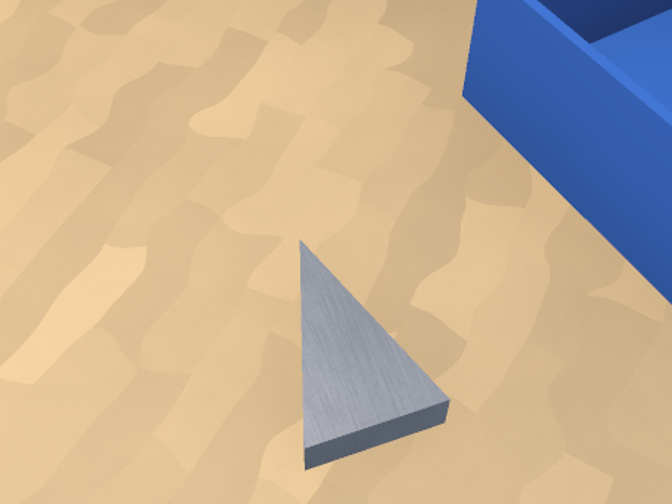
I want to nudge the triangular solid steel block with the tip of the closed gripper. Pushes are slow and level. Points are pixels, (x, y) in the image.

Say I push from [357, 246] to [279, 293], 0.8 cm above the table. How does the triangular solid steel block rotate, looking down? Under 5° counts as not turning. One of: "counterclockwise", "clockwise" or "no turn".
counterclockwise
